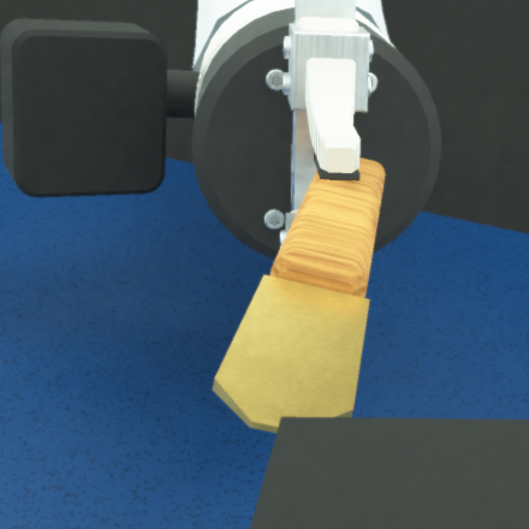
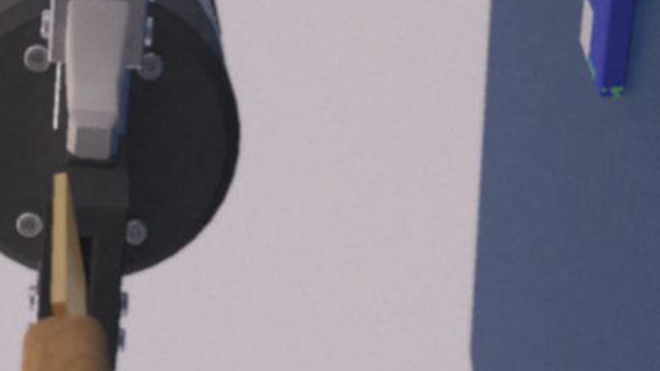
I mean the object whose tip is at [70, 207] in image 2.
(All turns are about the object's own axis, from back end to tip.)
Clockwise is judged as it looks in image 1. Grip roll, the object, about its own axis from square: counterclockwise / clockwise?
clockwise

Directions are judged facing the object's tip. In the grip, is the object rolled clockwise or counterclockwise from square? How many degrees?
clockwise, 10.8°

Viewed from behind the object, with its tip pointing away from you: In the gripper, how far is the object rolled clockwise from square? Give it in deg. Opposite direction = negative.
-10.8

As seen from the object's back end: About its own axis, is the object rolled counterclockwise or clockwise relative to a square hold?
counterclockwise
